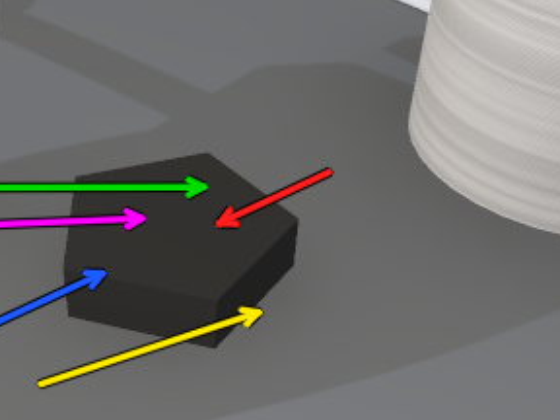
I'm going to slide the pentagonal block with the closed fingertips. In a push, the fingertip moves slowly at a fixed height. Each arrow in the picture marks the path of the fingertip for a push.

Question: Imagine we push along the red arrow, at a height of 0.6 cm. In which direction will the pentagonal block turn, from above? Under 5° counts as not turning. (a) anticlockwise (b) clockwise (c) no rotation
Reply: c
